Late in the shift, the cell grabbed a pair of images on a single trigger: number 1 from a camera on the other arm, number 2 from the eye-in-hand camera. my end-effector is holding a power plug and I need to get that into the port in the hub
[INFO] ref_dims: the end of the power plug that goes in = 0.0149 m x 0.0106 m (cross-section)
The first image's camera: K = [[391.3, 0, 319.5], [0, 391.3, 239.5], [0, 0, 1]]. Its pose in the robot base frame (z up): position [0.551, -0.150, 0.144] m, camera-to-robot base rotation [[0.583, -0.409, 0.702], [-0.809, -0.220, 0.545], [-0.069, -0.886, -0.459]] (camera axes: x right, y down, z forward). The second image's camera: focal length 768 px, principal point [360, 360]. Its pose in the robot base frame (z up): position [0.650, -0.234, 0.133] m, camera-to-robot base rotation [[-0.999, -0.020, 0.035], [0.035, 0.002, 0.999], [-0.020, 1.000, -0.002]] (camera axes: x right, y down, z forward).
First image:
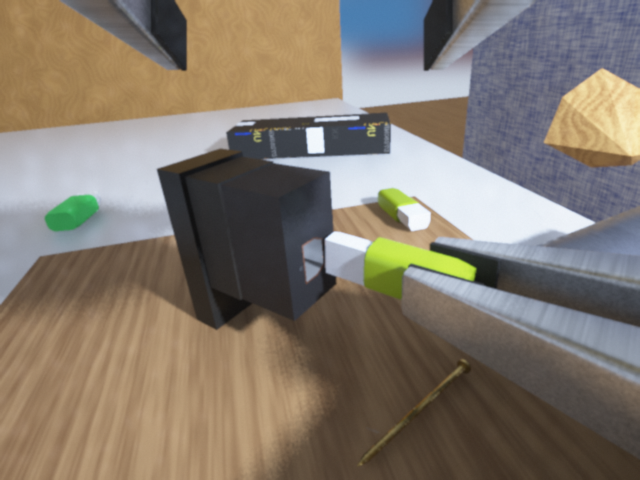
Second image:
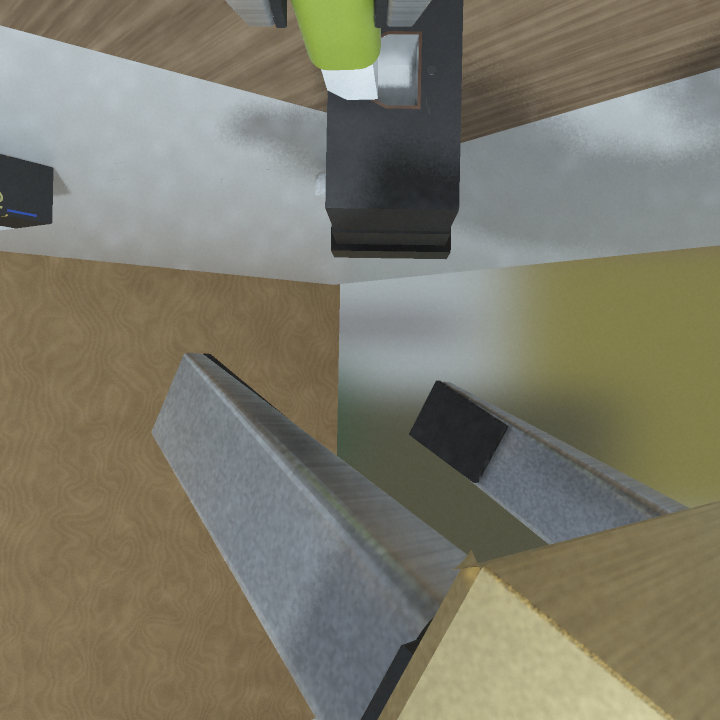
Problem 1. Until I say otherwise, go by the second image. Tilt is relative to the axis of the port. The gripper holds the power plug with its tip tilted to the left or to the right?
The tip is tilted to the right.
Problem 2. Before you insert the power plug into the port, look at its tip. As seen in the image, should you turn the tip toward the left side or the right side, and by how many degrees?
The left side, 3 degrees
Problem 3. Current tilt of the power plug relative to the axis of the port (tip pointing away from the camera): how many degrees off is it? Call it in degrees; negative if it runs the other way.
-4
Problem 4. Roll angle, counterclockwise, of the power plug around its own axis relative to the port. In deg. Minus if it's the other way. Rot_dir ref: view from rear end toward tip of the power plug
1
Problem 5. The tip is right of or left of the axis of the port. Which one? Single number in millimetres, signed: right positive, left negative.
-8.4
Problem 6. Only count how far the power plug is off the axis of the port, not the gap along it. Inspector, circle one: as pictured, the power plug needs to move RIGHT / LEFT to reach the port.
Right
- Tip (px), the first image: [332, 249]
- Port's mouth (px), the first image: [313, 258]
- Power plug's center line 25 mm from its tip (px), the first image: [392, 268]
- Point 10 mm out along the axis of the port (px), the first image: [336, 264]
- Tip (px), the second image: [352, 65]
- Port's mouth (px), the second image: [392, 69]
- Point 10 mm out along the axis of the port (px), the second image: [392, 50]
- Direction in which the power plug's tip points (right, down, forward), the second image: [0.08, 0.07, 0.99]
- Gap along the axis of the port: 2.8 mm
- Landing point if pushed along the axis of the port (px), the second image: [353, 70]
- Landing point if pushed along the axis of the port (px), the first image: [326, 248]
